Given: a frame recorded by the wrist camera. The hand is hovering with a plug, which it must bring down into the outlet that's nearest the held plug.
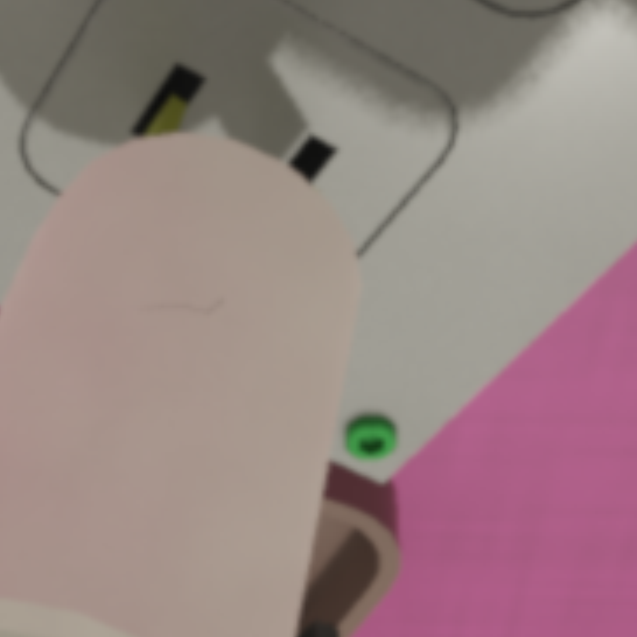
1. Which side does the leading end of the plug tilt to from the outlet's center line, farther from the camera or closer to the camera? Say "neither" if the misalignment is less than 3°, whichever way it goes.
farther
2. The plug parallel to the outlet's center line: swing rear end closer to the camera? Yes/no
no
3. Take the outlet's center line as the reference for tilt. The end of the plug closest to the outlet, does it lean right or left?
It leans right.
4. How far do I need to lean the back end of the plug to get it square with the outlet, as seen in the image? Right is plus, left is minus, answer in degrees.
8°
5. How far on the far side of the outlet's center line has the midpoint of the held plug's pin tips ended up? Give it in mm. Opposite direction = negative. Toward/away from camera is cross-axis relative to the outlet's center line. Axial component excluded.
0
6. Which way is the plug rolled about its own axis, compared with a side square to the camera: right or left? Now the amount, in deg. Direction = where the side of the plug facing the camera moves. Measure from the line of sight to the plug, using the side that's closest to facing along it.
16° right
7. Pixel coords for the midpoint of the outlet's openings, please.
(234, 140)
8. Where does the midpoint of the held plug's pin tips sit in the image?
(226, 170)
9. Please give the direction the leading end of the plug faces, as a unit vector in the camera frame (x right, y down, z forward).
[0.23, -0.68, 0.70]
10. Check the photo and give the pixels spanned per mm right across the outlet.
12.2
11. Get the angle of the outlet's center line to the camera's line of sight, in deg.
35
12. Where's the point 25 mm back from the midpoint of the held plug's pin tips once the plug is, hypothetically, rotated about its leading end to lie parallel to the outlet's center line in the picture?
(215, 383)
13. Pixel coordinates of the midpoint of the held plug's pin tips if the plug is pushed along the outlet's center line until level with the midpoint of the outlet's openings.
(228, 141)
